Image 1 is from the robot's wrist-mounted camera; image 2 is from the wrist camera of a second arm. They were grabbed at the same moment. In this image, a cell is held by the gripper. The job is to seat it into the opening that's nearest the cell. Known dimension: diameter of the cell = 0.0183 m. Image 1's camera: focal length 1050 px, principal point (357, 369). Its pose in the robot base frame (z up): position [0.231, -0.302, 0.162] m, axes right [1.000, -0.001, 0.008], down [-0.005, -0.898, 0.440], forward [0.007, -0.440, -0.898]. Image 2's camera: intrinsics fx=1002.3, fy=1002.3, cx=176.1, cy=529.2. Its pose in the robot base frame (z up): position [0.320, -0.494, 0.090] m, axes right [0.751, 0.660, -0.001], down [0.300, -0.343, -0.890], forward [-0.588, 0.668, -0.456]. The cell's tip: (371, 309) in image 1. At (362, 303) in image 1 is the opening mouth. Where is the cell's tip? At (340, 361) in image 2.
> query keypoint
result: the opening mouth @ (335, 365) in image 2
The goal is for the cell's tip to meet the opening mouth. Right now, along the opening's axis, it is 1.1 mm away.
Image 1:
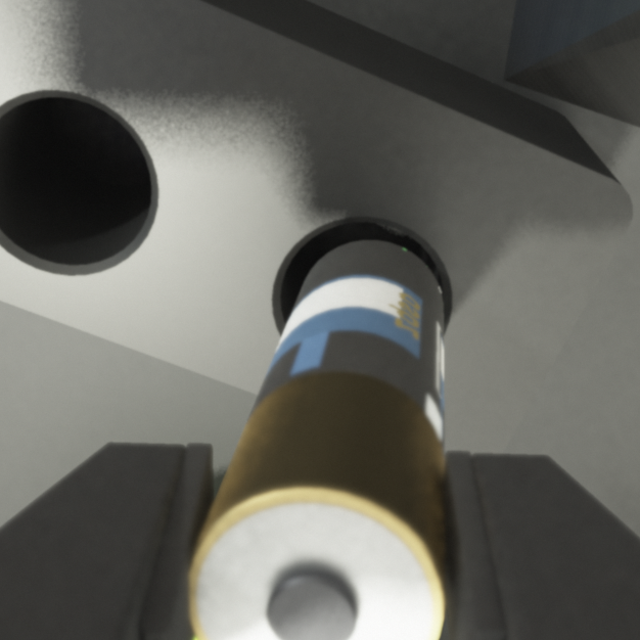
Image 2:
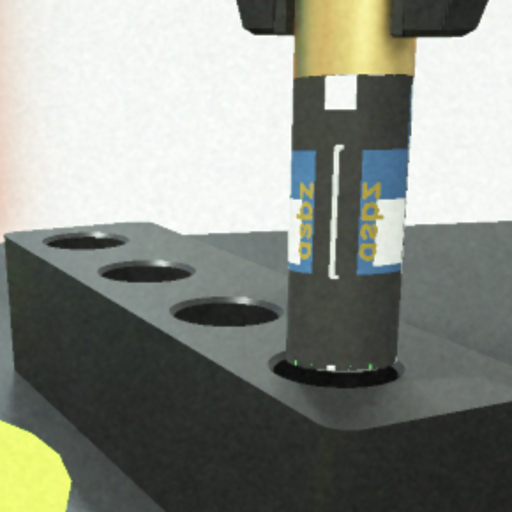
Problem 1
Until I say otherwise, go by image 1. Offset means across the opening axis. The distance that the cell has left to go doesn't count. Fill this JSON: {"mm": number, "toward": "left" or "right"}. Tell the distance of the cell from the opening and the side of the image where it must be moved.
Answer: {"mm": 1.1, "toward": "left"}

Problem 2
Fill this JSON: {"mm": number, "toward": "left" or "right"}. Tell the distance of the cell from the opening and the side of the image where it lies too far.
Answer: {"mm": 1.1, "toward": "right"}

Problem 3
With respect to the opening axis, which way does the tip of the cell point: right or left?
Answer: right

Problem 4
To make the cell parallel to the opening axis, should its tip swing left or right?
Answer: left

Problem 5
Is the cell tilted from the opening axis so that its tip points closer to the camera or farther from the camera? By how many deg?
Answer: 4 degrees farther

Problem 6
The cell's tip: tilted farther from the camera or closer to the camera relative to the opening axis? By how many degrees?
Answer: 4 degrees farther

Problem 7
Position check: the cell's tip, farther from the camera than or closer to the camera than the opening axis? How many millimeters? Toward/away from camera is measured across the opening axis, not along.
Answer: 0.4 mm farther

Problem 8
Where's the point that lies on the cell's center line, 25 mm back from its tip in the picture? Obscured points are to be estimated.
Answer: (356, 385)

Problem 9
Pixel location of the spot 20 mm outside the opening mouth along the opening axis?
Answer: (364, 372)

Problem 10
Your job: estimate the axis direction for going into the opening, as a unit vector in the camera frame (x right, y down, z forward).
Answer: [-0.01, -0.44, 0.90]

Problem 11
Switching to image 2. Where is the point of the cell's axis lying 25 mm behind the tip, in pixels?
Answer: (347, 205)

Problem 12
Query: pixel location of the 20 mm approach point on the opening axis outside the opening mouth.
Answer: (344, 245)

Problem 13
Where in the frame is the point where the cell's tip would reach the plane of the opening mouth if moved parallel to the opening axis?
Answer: (340, 367)

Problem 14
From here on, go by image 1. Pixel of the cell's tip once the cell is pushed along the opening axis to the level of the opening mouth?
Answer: (371, 306)
